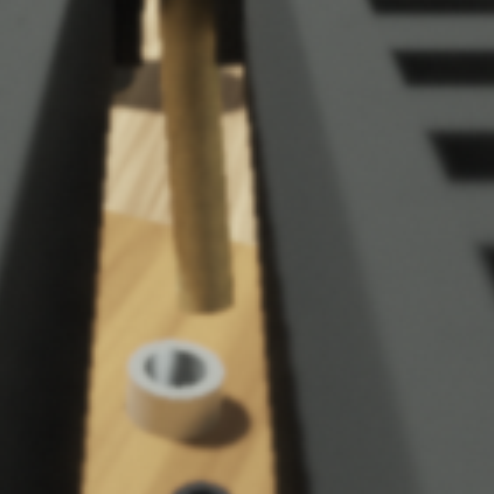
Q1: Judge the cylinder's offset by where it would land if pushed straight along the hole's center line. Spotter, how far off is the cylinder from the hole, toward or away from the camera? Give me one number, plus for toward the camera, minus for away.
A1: +4 mm

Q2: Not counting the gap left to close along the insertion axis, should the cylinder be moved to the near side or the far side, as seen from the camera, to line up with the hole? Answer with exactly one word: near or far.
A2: far

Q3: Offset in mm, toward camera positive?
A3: 4 mm

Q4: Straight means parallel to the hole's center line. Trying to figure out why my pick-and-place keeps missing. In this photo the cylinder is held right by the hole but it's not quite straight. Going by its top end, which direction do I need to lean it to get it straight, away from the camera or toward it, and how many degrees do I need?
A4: Toward the camera, 8°

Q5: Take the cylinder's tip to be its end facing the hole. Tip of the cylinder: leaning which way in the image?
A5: Right

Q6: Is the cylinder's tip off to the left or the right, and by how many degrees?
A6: The right, 8°

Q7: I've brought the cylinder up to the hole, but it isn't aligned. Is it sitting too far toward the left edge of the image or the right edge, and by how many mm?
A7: The right edge, 2 mm

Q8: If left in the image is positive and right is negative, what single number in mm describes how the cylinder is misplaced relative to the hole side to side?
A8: -2 mm
